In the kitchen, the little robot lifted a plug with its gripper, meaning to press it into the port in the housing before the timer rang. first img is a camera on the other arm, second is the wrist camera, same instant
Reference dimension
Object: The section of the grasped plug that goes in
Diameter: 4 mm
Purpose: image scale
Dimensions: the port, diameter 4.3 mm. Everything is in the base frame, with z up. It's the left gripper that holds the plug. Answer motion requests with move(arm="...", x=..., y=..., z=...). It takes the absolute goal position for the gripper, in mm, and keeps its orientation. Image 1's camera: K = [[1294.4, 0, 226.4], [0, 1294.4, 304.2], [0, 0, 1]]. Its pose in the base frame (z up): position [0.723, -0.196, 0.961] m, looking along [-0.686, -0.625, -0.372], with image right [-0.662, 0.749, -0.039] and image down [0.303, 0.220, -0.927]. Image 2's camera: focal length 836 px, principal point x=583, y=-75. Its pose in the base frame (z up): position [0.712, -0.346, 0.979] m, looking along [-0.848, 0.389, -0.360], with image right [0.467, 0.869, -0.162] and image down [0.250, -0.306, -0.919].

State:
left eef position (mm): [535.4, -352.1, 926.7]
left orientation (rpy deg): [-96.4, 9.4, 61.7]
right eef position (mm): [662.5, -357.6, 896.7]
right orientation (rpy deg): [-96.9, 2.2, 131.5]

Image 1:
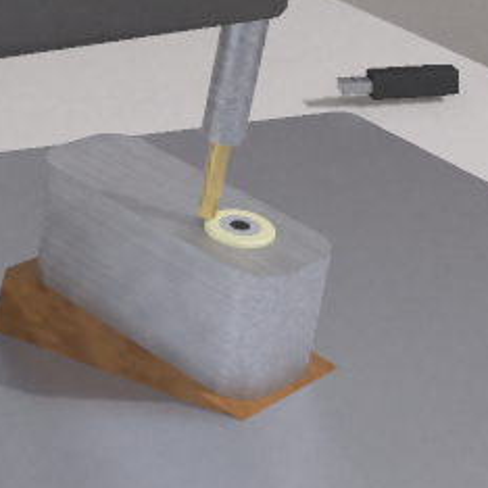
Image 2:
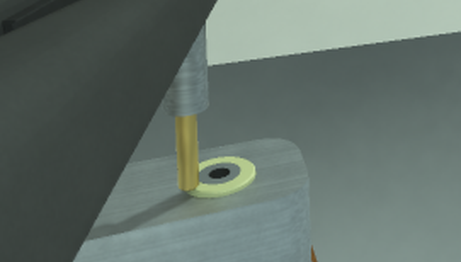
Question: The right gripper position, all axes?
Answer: [662.5, -357.6, 896.7]
